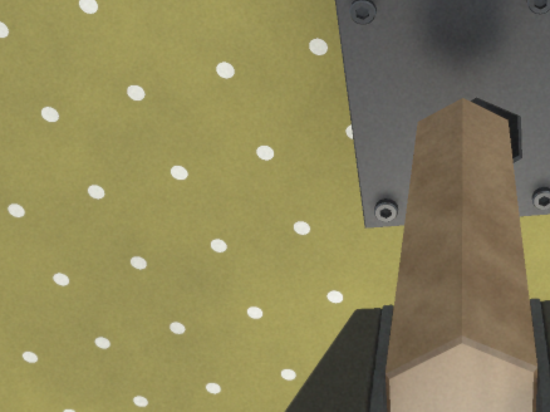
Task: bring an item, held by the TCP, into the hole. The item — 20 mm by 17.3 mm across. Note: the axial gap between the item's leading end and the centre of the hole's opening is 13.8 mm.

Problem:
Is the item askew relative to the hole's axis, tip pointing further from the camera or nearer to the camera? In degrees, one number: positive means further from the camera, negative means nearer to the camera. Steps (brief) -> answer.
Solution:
If it were straight, the item would be seen about 35° from end-on
It's seen about 32° from end-on
Its tail end leans 35 - 32 = 3° nearer to the camera, so its tip points further from the camera
So: +3
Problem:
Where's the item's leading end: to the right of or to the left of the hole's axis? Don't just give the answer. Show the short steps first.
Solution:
Tip at (463, 142), hole at (478, 140)
Gap along the axis ≈ 13.8 mm
Pushed straight in, it lands at (462, 104)
Its miss has a component of 15.1 px to the left
Scale that way ≈ 4.61 px/mm
Offset = 15.1 / 4.61 = 3.3 mm
So: Left
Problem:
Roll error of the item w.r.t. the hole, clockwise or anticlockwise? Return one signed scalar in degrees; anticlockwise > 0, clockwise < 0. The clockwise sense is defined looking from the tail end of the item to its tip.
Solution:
-3
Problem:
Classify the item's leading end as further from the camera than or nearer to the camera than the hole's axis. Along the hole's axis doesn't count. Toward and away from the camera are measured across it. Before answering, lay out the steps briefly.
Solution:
Tip at (463, 142), hole at (478, 140)
Gap along the axis ≈ 13.8 mm
Pushed straight in, it lands at (462, 104)
Its miss has a component of 36.7 px nearer to the camera
Scale that way ≈ 3.95 px/mm
Offset = 36.7 / 3.95 = 9.3 mm
So: Nearer
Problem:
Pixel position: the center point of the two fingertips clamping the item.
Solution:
(462, 320)
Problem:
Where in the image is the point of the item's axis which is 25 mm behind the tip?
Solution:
(462, 229)
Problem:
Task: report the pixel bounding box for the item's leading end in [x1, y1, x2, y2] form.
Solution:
[420, 101, 505, 181]
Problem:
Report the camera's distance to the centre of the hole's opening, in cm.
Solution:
15.1 cm
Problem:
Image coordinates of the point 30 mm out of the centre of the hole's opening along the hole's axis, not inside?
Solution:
(483, 240)
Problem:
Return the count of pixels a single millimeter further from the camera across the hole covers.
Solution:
3.9
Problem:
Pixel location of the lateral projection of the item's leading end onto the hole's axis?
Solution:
(480, 181)
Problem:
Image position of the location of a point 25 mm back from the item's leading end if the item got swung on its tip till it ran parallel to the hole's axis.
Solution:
(463, 235)
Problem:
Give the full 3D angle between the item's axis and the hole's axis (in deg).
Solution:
3
